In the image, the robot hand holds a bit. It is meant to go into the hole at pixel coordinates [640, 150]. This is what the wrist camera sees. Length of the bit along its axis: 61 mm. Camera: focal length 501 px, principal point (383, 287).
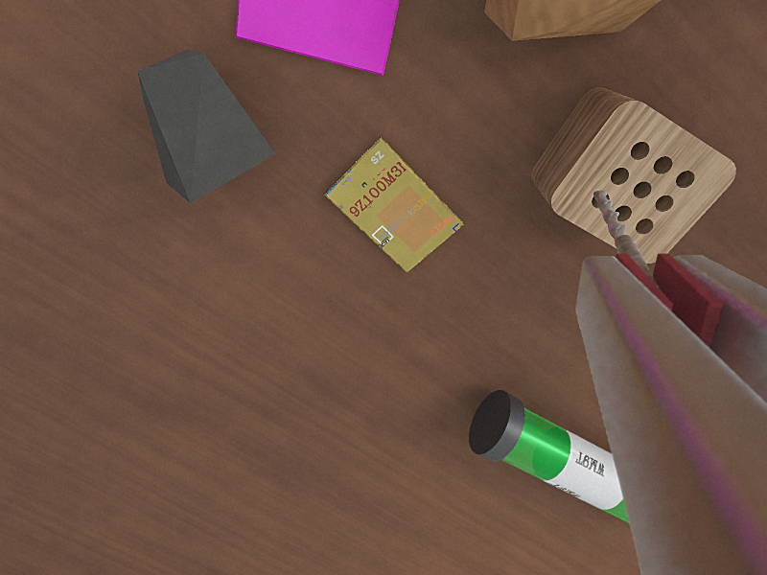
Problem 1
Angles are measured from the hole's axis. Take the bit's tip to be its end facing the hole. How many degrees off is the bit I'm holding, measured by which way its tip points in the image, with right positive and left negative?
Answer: 11°
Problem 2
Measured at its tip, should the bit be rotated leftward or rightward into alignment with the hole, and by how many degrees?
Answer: Leftward, 11°
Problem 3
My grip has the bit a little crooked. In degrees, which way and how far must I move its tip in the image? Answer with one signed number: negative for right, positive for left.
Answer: 11°
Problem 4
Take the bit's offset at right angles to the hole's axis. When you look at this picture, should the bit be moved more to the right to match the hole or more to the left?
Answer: right
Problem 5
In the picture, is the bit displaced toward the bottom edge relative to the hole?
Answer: Yes
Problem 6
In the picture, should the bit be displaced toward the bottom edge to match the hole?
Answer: No
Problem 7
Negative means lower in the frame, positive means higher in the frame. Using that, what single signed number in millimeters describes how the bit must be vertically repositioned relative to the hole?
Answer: +7 mm
